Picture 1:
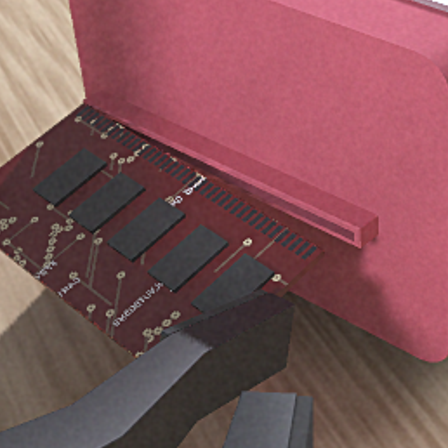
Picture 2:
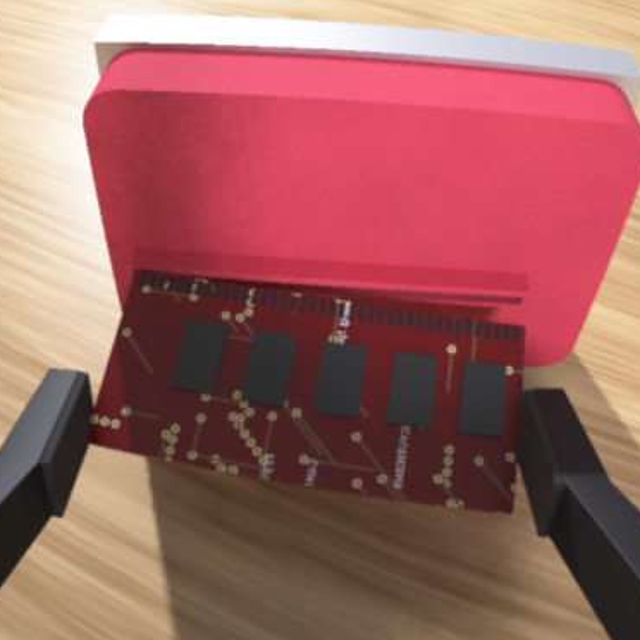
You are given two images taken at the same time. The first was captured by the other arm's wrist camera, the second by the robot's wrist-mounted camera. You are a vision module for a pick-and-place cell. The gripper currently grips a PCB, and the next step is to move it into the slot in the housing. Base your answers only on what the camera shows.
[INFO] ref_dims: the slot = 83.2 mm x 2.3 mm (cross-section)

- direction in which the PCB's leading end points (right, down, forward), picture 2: [0.17, -0.84, 0.51]
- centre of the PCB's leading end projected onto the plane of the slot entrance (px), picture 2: (328, 284)
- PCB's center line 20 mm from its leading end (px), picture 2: (311, 390)
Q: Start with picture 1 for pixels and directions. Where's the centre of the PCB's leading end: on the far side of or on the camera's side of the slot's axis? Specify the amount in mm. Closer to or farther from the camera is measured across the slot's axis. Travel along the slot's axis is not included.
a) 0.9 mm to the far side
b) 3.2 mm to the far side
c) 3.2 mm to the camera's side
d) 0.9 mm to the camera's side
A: d
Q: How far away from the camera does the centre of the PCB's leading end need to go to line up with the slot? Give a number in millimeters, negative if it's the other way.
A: +0.9
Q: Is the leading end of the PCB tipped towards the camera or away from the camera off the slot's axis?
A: towards
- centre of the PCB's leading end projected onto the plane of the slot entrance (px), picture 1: (208, 163)
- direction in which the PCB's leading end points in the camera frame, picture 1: [0.67, -0.62, 0.42]
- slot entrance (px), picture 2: (328, 289)
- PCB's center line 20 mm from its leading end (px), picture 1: (124, 231)
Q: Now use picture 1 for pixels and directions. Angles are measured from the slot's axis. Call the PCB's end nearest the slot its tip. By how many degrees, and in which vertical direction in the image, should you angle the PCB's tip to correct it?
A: 9° down
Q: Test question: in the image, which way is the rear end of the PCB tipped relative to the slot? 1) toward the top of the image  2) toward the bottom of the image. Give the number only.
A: 2
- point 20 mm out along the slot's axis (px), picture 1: (139, 210)
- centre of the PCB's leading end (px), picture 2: (327, 299)
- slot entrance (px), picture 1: (209, 168)
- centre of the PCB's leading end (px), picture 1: (194, 171)
